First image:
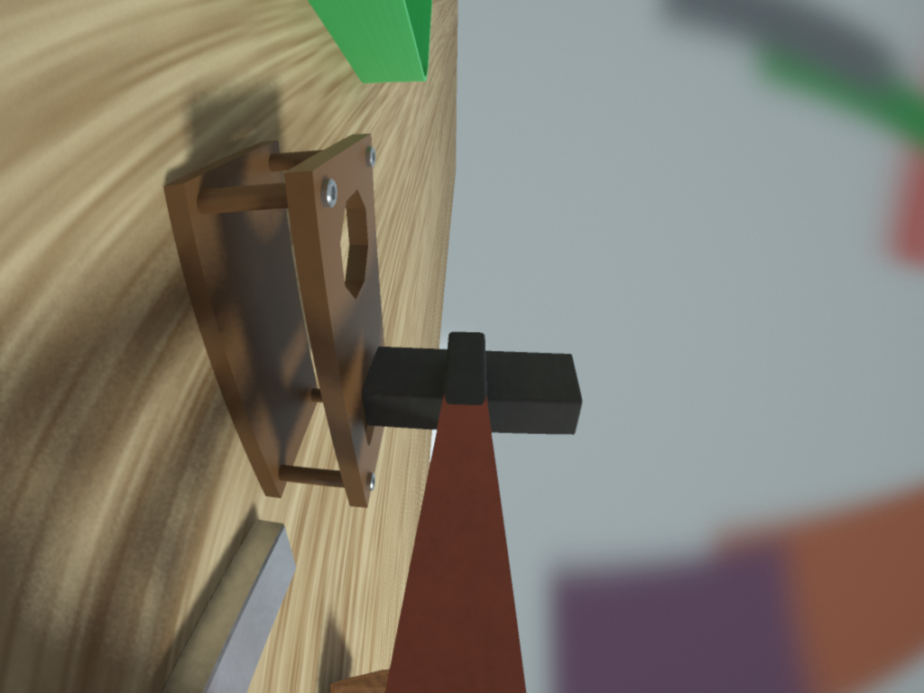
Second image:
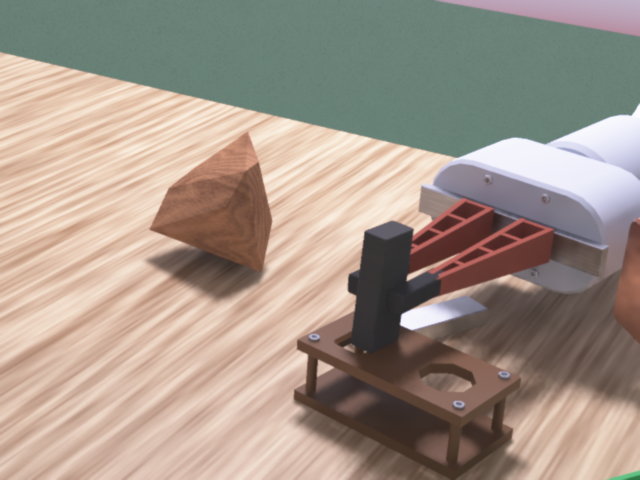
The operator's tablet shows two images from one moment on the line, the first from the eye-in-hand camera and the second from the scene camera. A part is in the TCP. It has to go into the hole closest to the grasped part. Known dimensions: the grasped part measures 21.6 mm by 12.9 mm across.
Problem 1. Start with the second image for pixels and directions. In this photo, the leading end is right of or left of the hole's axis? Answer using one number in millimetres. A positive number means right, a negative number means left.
5.3
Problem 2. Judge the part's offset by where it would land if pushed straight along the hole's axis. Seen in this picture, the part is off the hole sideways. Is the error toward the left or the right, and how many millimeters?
Toward the right, 5.3 mm
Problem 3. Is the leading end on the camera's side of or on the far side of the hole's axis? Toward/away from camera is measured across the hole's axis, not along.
Camera's side
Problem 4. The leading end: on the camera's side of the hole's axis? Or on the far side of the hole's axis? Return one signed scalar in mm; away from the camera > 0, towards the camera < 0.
-2.7
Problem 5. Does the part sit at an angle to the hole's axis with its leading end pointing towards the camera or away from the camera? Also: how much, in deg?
1 deg towards
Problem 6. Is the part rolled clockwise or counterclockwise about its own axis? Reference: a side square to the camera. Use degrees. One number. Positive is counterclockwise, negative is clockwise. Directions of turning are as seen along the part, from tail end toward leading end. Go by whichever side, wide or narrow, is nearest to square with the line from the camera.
-34
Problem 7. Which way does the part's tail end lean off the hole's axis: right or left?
Right
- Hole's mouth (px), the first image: x=373, y=398
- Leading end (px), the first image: x=372, y=384
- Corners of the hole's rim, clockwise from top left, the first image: x=377, y=356, x=381, y=391, x=369, y=442, x=362, y=406
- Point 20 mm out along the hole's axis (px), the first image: x=441, y=401
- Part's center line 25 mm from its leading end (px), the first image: x=461, y=389
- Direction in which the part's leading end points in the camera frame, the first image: [-1.00, -0.04, 0.04]
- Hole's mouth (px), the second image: x=363, y=339
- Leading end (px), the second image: x=374, y=341
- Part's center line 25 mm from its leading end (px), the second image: x=380, y=292
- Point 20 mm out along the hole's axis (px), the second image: x=366, y=300
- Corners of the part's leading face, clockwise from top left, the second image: x=348, y=343, x=377, y=329, x=399, y=340, x=371, y=354
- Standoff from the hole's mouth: 0.6 mm
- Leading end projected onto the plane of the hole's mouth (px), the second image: x=374, y=343
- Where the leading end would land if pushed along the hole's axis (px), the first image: x=370, y=384
